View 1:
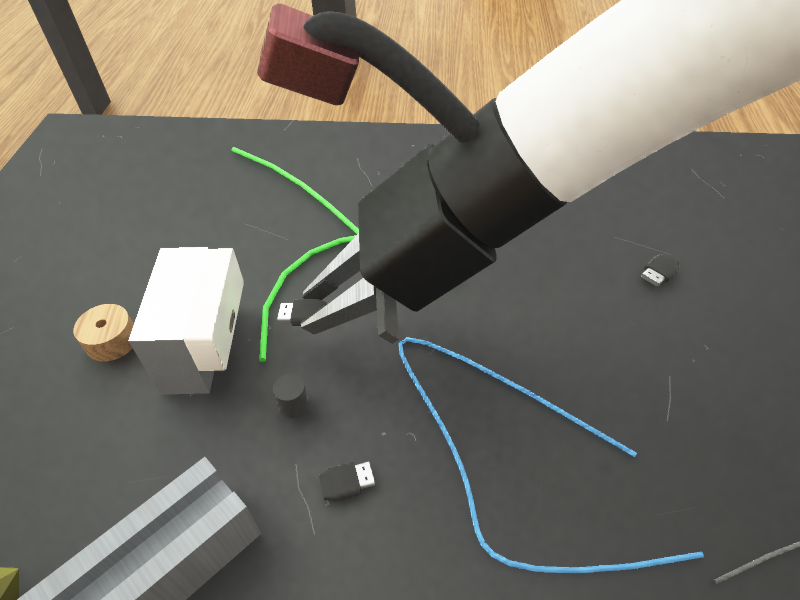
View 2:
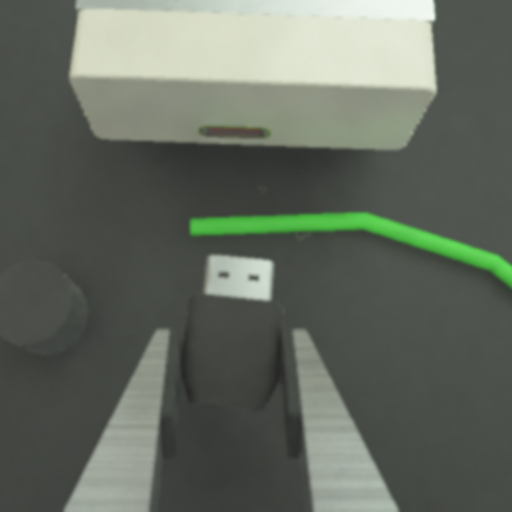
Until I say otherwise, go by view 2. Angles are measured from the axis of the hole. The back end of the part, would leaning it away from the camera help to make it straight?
Yes
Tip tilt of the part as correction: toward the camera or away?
As correction, the tip should be tilted 2.9° toward the camera.
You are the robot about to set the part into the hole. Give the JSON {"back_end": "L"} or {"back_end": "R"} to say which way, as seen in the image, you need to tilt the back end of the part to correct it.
{"back_end": "R"}
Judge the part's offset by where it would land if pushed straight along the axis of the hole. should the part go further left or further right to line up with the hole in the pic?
further left
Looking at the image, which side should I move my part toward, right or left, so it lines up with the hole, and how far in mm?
Left, 2.5 mm
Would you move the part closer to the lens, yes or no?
No
